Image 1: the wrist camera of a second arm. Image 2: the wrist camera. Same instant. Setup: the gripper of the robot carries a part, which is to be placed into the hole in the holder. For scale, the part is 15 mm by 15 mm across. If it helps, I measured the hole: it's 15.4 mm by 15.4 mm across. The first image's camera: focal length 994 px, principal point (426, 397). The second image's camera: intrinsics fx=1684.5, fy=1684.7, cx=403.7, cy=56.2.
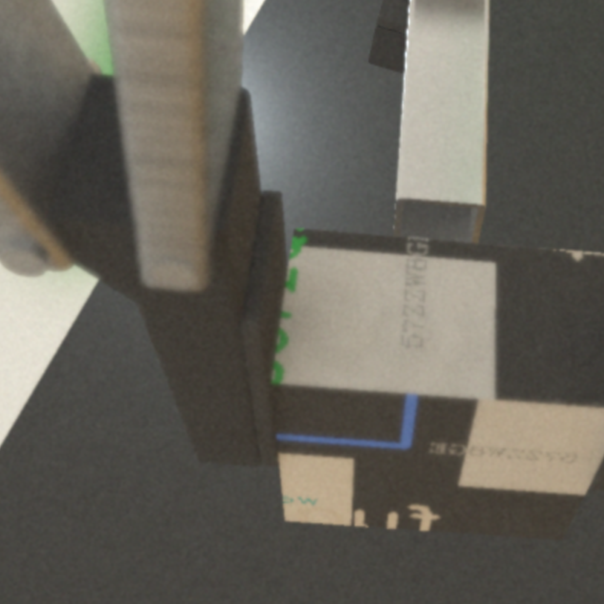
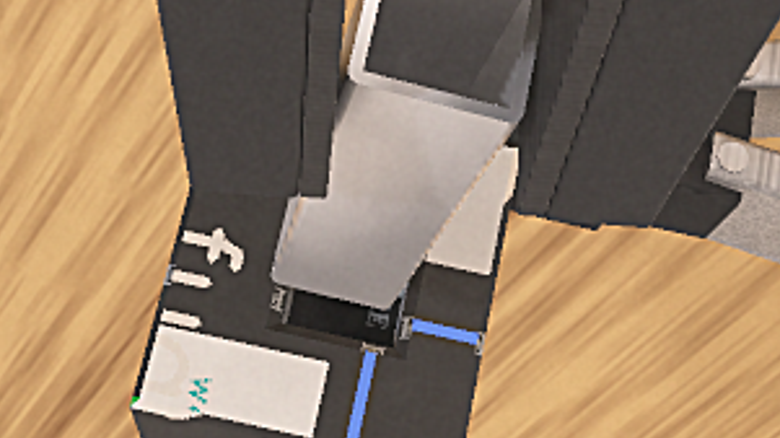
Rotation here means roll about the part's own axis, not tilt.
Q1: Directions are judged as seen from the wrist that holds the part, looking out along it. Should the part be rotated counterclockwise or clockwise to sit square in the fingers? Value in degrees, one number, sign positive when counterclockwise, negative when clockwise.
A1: 8
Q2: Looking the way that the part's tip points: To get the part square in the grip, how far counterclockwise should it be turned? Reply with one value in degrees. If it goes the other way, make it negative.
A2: 8
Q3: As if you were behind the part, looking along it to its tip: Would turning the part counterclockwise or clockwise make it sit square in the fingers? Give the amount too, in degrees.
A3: counterclockwise, 8°
